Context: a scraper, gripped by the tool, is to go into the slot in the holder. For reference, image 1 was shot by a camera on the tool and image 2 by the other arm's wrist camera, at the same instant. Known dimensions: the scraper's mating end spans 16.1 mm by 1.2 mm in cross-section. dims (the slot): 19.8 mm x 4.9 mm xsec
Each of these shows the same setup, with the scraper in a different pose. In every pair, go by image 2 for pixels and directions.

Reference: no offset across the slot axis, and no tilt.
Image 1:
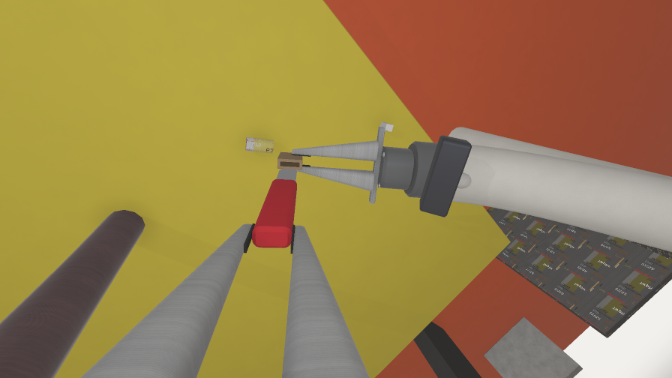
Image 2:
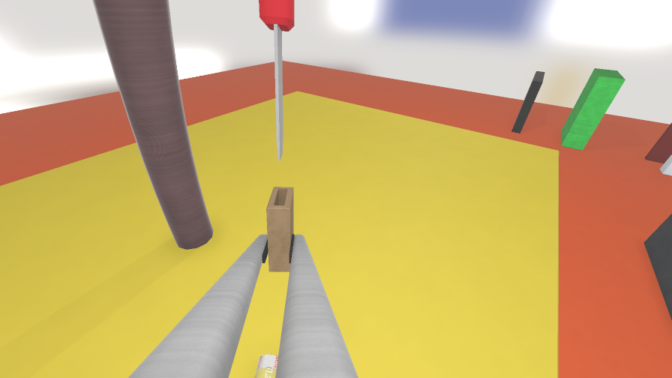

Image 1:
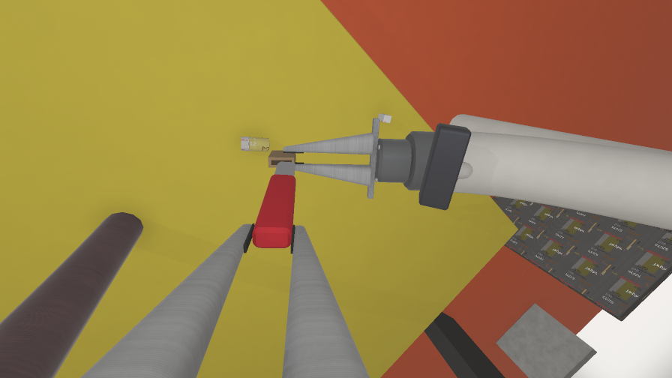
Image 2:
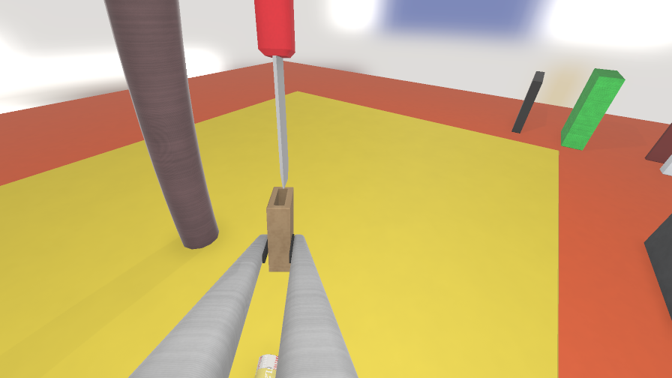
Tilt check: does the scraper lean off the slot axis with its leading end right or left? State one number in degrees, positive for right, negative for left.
2

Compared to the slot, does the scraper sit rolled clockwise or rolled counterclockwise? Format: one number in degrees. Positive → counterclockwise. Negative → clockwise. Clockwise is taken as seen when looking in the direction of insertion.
-3

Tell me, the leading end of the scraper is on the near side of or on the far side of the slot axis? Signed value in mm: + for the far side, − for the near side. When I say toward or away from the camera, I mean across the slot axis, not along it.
-6

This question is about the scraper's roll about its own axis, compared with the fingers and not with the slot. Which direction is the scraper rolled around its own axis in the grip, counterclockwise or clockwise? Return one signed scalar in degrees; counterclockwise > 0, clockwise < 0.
0
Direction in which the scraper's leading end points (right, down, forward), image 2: [-0.02, 0.92, 0.39]

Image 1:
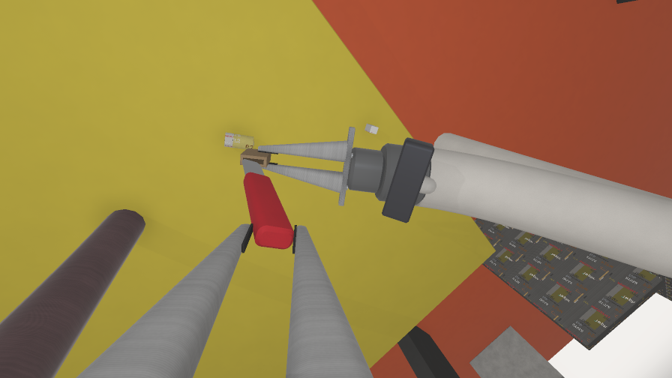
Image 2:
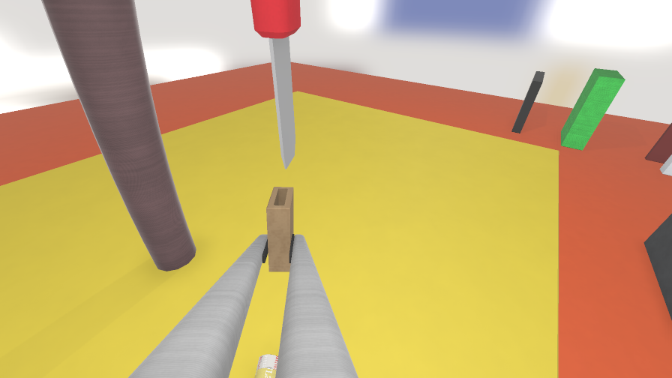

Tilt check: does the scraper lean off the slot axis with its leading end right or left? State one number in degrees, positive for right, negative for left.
4

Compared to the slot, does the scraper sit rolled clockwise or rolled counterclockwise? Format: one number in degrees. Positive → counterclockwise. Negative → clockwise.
-15

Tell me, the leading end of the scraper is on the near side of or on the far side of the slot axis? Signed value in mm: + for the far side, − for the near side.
-1

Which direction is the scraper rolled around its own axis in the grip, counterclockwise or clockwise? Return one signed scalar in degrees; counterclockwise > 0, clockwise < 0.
-18
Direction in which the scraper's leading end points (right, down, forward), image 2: [-0.04, 0.78, 0.62]
